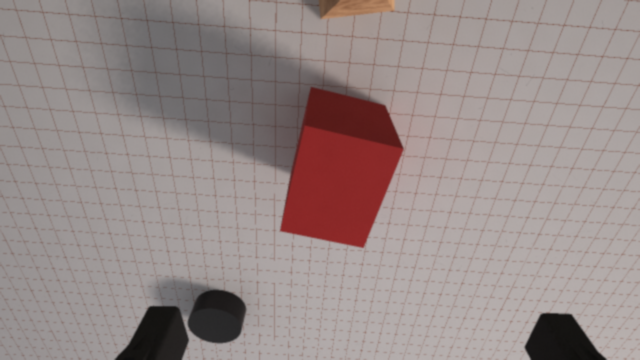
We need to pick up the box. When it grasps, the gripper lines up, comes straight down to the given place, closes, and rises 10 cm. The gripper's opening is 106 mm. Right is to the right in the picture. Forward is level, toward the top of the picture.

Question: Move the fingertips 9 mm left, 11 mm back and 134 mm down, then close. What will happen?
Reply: It's held firmly, and lifts cleanly.

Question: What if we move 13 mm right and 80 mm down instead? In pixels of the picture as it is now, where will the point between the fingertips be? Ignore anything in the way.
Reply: (371, 188)

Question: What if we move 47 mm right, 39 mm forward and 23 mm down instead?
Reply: (514, 181)

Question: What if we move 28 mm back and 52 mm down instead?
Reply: (345, 270)
